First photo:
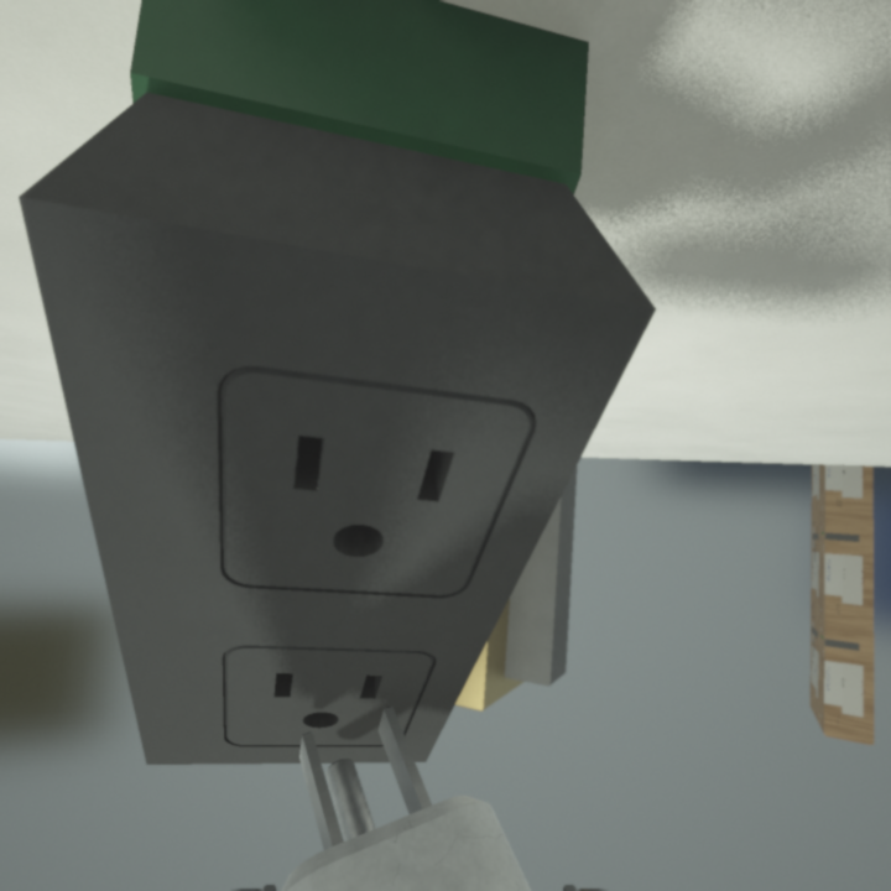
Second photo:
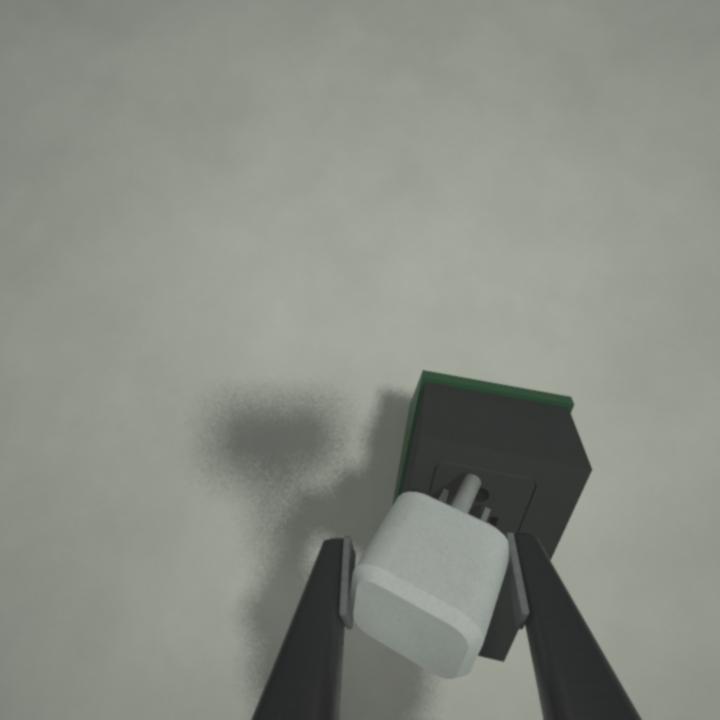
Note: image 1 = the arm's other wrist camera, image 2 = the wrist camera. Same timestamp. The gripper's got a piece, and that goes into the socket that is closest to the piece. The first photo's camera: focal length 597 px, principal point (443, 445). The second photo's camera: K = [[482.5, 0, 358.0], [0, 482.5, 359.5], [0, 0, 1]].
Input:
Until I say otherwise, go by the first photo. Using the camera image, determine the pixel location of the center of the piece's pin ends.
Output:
(342, 746)
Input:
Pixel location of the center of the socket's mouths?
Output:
(324, 702)
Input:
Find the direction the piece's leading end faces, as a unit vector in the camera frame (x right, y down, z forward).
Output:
[-0.42, -0.59, 0.69]
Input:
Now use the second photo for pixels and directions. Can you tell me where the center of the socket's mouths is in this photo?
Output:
(475, 509)
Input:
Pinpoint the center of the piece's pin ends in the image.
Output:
(468, 493)
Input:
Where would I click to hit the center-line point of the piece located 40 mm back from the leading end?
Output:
(415, 611)
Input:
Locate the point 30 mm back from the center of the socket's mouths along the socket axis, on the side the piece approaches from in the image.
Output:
(480, 597)
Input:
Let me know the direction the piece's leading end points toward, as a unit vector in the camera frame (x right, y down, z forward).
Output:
[0.48, -0.47, 0.74]
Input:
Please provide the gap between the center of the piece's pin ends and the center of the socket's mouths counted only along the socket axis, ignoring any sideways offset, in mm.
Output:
3 mm
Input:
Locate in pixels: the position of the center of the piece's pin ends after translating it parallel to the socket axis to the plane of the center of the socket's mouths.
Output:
(468, 486)
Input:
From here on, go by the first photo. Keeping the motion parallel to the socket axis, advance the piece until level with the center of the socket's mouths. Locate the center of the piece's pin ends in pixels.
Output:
(343, 727)
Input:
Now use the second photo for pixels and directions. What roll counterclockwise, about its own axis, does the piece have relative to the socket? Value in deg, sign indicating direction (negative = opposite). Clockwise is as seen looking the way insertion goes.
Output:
0.2
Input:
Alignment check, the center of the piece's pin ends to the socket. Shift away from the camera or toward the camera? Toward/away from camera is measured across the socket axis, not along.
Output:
away
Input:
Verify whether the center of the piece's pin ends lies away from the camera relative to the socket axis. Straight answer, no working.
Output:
no
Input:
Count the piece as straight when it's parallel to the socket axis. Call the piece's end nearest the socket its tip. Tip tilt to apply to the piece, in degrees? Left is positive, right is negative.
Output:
+19.3°
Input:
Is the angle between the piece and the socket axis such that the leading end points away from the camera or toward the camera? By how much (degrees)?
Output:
toward, 0.6 degrees
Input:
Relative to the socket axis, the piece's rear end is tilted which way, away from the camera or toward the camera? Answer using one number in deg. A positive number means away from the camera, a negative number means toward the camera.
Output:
0.6
